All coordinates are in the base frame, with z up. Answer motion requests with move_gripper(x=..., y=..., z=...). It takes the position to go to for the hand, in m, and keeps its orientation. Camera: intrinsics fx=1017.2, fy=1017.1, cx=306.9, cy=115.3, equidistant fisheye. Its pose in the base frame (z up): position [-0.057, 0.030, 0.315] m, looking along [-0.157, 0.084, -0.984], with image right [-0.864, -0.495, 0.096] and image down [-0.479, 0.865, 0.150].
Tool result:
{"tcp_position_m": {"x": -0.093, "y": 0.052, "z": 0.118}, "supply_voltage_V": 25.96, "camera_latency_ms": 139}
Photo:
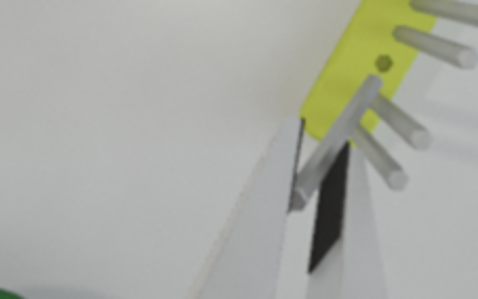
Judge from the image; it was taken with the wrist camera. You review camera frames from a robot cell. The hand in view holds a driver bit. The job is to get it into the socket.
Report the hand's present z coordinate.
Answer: 0.118
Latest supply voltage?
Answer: 25.96 V
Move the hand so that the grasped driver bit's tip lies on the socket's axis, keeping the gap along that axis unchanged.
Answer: move_gripper(x=-0.098, y=0.047, z=0.118)
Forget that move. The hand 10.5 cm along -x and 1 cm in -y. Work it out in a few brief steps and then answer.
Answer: Now at {"x": -0.093, "y": 0.052, "z": 0.118}
Move by {"x": -0.105, "y": -0.010, "z": 0.000}
x: -0.093 - 0.105 = -0.198
y: 0.052 - 0.010 = 0.042
z: 0.118 + 0.000 = 0.118
Final answer: move_gripper(x=-0.198, y=0.042, z=0.118)
